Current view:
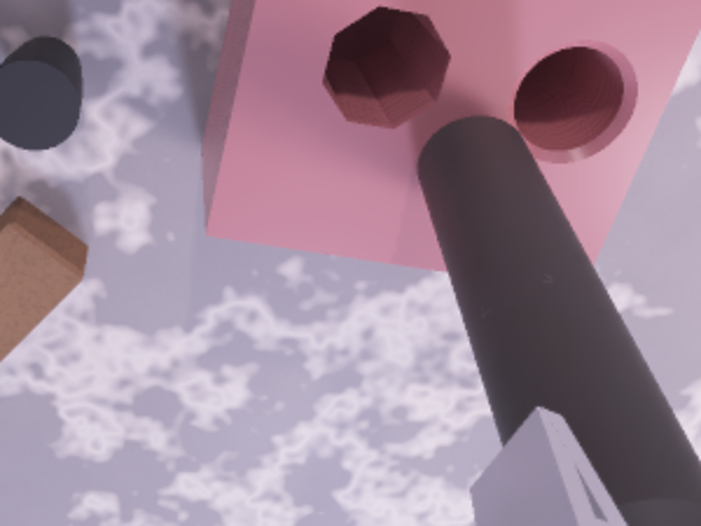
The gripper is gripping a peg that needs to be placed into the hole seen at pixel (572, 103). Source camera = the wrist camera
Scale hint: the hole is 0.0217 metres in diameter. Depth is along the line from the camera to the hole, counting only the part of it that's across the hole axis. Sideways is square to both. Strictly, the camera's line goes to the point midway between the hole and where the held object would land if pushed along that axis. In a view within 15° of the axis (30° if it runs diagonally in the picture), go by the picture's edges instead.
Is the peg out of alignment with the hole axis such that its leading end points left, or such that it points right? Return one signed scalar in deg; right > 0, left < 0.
7
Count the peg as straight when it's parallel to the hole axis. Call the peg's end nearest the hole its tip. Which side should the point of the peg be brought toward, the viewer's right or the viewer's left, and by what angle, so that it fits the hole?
The viewer's left, 7°
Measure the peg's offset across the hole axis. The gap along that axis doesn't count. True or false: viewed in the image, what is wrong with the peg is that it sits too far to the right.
False
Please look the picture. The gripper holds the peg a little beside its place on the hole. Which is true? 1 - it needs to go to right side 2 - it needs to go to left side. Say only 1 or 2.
1
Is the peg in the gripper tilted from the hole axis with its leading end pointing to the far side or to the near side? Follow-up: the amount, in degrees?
1° to the near side
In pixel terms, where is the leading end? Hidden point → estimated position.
(469, 159)
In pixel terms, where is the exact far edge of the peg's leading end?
(495, 186)
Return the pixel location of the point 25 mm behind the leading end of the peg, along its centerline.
(500, 230)
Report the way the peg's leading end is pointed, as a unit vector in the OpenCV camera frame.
[0.02, -0.55, 0.84]
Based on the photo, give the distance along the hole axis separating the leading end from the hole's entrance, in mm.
1.2
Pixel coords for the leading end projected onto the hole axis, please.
(574, 106)
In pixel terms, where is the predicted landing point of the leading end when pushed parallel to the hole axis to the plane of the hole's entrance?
(468, 156)
